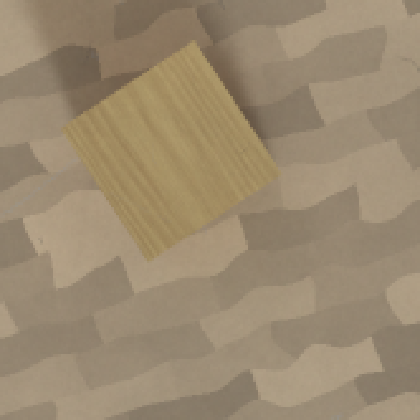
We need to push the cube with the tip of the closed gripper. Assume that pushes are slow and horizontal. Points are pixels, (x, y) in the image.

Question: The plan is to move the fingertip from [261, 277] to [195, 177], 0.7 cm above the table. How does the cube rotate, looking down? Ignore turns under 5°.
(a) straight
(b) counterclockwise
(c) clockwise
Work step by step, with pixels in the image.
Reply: In the image, it goes mostly up.
The center of mass is at [174, 149].
The push's line passes through the center of mass.
Pushing up, through the center of mass, slides it with almost no turn.
Answer: a
